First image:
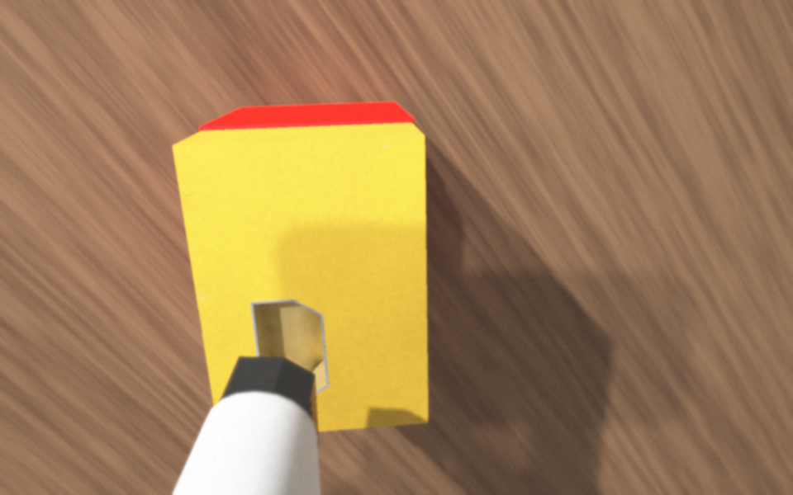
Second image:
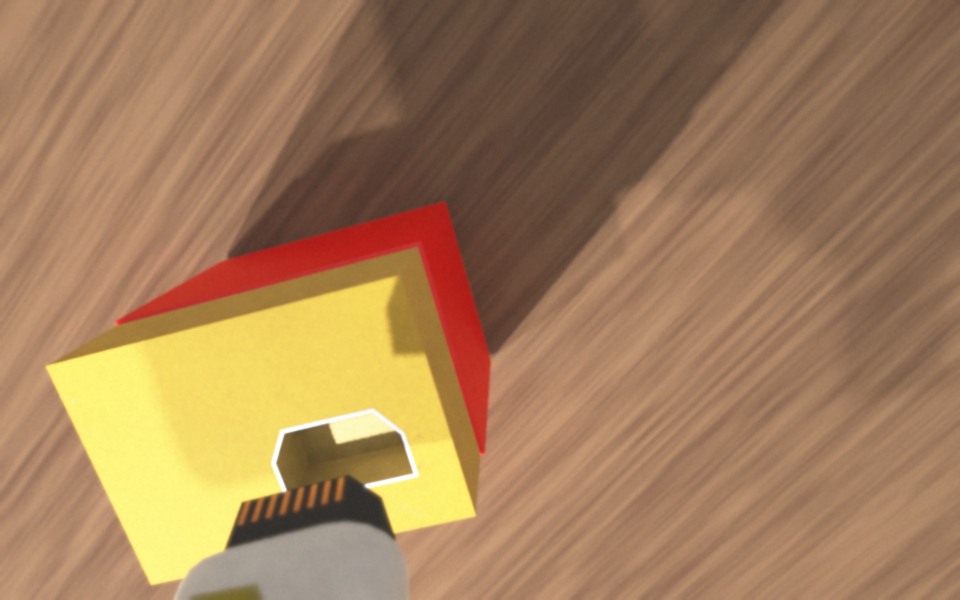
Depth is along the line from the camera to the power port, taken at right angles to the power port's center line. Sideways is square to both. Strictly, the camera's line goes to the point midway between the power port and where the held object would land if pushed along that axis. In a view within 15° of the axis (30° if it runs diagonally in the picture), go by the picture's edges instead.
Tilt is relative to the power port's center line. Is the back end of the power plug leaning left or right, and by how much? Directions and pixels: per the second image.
Right, 9°
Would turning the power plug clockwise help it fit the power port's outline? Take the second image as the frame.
No.
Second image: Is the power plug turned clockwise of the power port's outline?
Yes.
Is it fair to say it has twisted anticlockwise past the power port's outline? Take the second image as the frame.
No
